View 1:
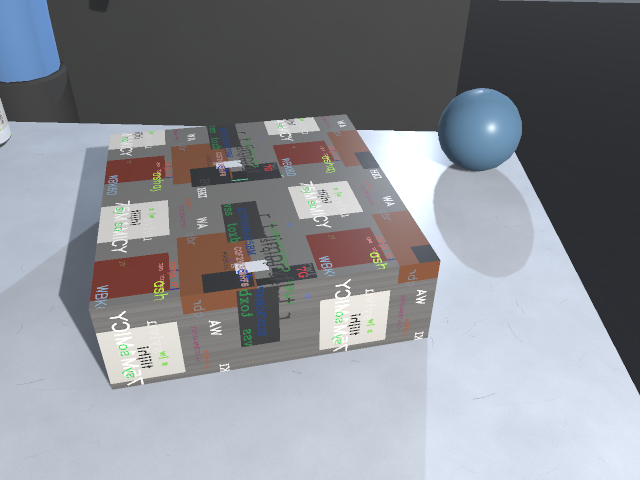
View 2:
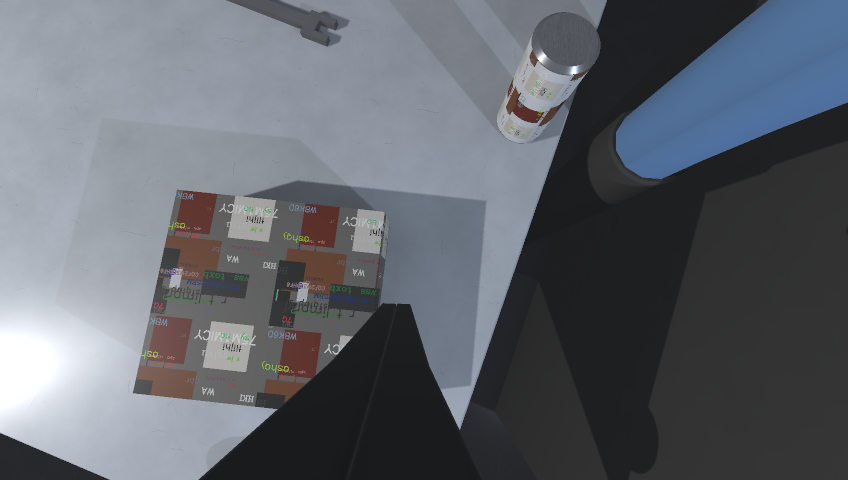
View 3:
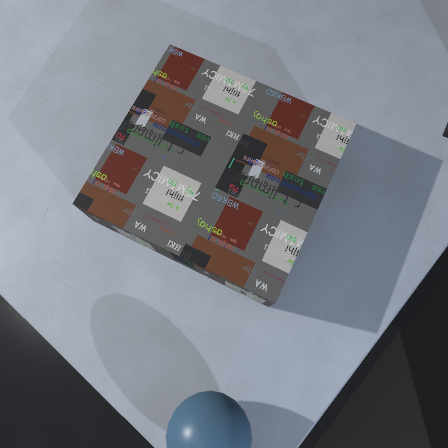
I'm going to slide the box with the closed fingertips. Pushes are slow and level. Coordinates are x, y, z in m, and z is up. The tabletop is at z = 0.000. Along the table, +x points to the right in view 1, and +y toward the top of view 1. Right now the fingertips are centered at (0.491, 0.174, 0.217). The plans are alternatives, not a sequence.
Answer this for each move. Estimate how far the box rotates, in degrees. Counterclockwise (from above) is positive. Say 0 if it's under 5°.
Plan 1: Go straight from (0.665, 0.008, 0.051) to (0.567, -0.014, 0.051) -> -22
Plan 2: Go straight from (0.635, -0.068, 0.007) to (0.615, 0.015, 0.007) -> 15
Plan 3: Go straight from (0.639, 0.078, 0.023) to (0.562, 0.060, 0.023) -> 0
